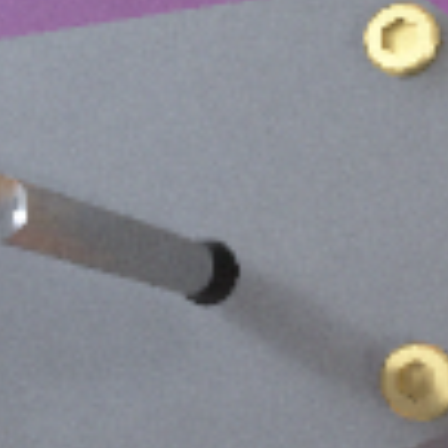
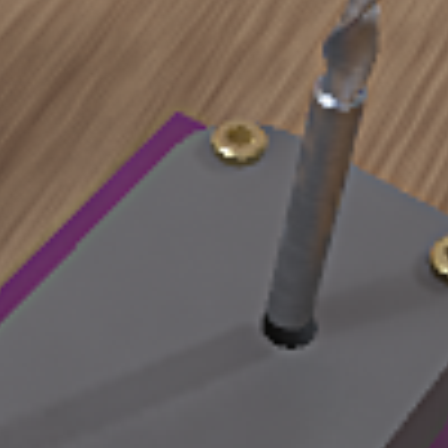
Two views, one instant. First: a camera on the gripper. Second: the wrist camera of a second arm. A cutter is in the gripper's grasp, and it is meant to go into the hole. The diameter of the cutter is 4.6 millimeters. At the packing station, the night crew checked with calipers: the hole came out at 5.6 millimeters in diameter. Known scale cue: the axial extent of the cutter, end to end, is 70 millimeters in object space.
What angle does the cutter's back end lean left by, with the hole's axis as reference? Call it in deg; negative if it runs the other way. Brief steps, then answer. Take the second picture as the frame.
Leading end at [288, 313]
30 mm back along its center line: [338, 98]
If it were straight, that would be at [339, 97]
The difference has a component of 0.6 px left
At about 11.94 px/mm, that's 0.6 / 11.94 = 0.1 mm
Its back end leans asin(0.1 / 30) = 0° that way
So: 0
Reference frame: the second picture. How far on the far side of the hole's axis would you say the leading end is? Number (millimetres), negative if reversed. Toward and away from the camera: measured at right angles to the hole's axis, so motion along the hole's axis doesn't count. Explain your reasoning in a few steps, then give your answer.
The second picture: leading end at [288, 313], hole at [289, 326]
The first picture: leading end at [189, 267], hole at [207, 272]
Let g be the gap along the axis, d the offset away from the second picture's camera, and s the offset to the right in the second picture
s ≈ -0.3 mm
In the second picture it looks 1.2 mm out along the axis: 0.62 g + 0.78 d = 1.2
In the first picture it looks 1.5 mm out along the axis: 0.42 g - 0.68 d - 0.6 s = 1.5
Solving: g = 2.5 mm, d = -0.4 mm
So: -0.4
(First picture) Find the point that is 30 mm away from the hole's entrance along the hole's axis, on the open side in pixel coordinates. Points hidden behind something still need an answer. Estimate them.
[30, 216]
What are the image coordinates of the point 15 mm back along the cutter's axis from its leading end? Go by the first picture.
[106, 241]
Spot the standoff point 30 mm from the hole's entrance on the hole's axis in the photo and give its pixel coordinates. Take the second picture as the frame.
[338, 114]
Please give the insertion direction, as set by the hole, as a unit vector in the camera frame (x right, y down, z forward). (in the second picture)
[0.01, 0.60, 0.80]
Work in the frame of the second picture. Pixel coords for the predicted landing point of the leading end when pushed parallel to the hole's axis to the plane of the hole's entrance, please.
[285, 328]
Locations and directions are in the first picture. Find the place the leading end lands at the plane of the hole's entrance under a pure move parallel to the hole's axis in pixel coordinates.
[201, 271]
